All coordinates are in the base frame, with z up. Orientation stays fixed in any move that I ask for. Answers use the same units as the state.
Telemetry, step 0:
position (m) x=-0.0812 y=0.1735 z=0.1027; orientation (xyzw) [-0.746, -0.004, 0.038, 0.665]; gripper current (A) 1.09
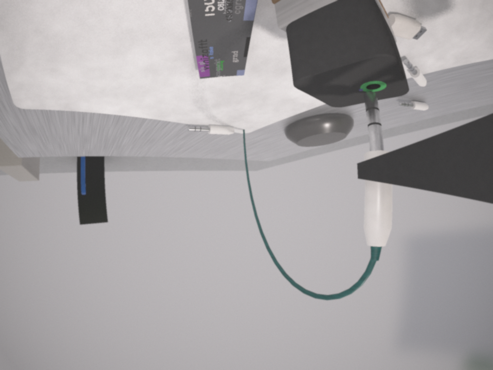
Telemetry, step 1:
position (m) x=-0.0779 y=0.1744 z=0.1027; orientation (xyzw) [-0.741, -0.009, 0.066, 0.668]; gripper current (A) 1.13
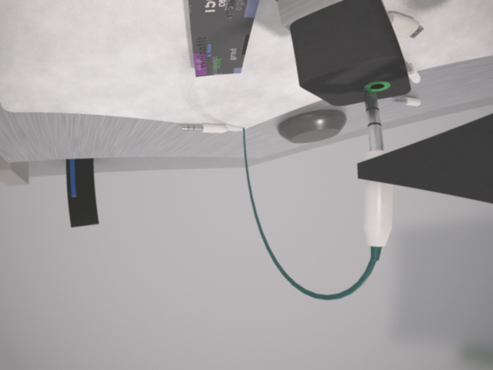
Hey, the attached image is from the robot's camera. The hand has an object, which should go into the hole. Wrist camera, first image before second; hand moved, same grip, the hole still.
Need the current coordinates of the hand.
x=-0.0779 y=0.1744 z=0.1027
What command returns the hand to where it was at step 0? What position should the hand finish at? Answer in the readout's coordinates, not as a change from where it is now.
x=-0.0812 y=0.1735 z=0.1027
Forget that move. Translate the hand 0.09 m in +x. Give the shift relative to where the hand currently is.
x=0.0900 y=0.0000 z=0.0000
